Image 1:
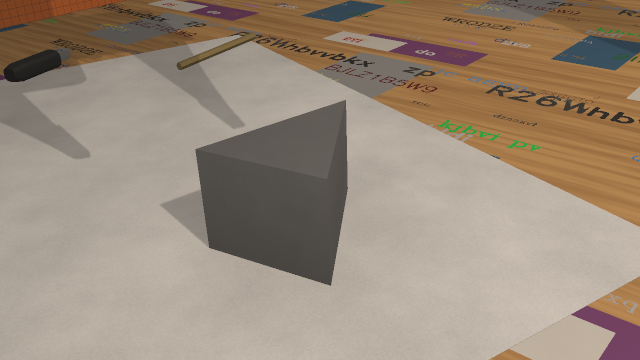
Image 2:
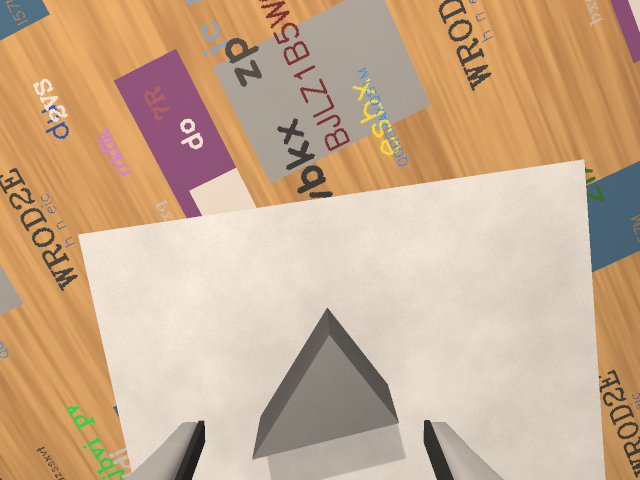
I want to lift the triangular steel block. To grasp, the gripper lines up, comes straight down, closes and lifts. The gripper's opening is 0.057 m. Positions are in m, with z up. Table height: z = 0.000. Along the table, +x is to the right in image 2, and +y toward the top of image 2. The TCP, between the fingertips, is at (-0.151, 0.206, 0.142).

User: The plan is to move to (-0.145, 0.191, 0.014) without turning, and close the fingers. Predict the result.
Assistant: It slips out of the fingers as they lift.

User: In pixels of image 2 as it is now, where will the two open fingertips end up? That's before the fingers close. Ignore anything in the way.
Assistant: (267, 325) and (385, 326)

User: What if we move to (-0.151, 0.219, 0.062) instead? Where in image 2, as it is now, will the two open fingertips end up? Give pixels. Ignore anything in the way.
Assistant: (242, 297) and (386, 297)

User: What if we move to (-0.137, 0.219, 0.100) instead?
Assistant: (267, 329) and (440, 329)

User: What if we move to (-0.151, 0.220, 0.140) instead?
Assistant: (204, 376) and (423, 376)

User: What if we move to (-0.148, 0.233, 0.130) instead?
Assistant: (220, 318) and (428, 318)

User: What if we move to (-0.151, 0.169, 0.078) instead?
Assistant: (240, 436) and (389, 436)

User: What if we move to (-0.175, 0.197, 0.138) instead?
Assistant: (117, 454) and (328, 454)
